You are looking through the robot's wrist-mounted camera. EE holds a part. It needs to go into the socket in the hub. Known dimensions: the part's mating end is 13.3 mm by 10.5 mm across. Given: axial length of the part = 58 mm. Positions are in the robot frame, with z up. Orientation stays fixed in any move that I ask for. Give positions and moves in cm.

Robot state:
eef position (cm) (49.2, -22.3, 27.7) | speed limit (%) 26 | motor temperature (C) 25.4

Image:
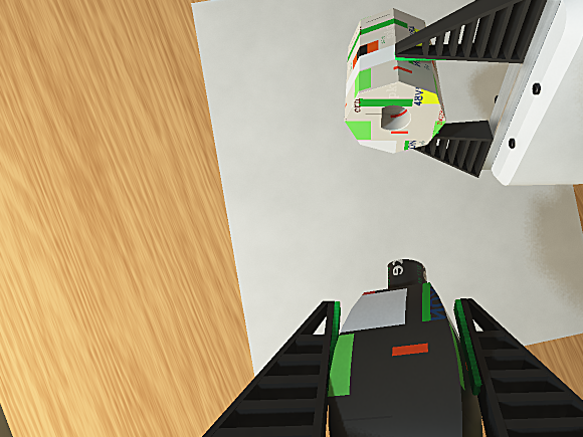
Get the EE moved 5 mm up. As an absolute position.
(49.2, -22.3, 28.2)
